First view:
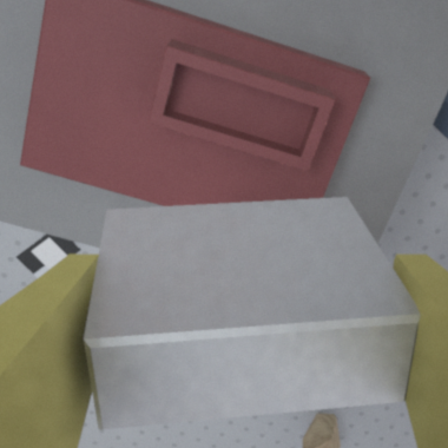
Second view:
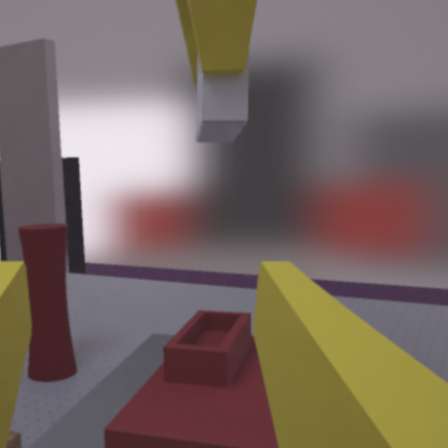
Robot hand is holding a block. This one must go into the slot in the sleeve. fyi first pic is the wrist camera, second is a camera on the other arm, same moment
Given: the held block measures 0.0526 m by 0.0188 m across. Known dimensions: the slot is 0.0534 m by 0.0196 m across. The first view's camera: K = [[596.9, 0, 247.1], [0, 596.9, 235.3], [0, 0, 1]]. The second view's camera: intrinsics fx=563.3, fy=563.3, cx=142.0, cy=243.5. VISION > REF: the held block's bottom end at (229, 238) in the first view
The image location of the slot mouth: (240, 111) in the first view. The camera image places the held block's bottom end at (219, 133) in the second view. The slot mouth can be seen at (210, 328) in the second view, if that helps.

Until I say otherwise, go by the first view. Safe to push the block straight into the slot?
No. Swing the block's back end 7° left and 3° up in the image, pivoting on its leading end. Twist it 17° clockwise, as seen from its back end. Shift the block 2 mm right and 6 mm up in the image. Then guide it straight in.
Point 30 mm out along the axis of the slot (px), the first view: (239, 135)
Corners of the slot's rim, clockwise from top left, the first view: (176, 62), (319, 107), (301, 157), (162, 115)
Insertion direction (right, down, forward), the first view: [0.00, -0.44, 0.90]
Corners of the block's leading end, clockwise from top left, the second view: (204, 123), (244, 123), (231, 142), (197, 142)
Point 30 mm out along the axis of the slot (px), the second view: (209, 267)
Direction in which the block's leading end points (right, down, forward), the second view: [-0.02, 1.00, 0.02]
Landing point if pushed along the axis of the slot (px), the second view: (223, 328)
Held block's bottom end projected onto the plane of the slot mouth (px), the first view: (236, 127)
